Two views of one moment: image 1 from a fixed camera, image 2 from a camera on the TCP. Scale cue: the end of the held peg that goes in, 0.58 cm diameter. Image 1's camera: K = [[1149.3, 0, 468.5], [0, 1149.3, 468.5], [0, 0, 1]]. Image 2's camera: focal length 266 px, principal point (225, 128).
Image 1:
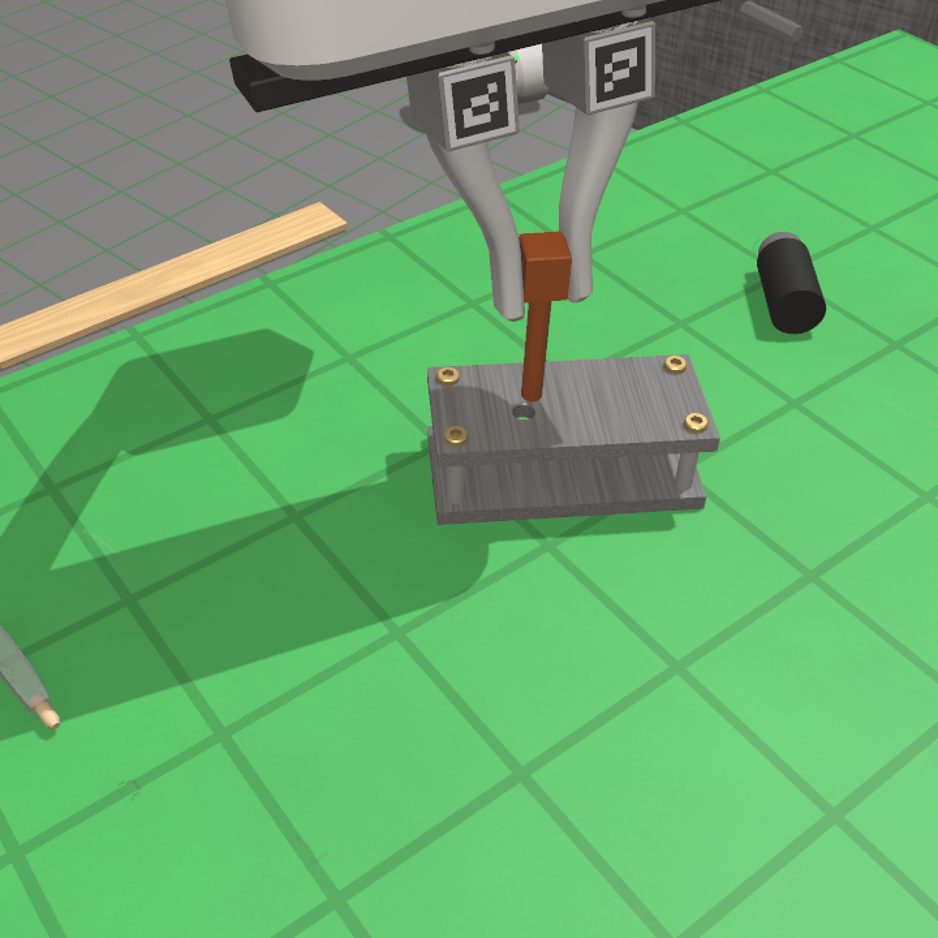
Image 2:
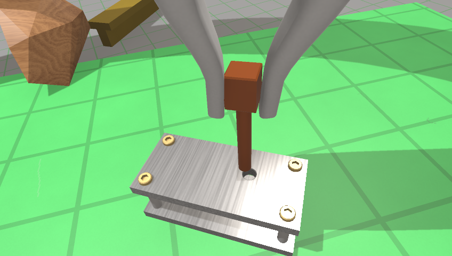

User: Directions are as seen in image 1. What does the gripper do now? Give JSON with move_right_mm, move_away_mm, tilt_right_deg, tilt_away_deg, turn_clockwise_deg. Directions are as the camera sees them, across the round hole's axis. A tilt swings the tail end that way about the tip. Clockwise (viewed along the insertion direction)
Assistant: {"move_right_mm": -1.8, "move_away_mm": -0.8, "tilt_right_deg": -1, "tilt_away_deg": 2, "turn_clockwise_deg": 0}

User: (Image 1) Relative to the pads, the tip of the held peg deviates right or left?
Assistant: Left
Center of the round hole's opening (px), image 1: (523, 411)
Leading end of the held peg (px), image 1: (531, 396)
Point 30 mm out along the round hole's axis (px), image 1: (529, 323)
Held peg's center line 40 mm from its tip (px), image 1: (542, 277)
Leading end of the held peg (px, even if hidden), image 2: (244, 167)
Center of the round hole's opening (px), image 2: (249, 173)
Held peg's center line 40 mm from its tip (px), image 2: (243, 94)
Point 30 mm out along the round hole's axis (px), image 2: (249, 127)
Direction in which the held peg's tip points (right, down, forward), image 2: [0.06, 0.73, 0.68]
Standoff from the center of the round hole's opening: 4.9 mm
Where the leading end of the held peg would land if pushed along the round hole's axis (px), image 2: (245, 173)
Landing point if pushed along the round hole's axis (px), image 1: (530, 409)
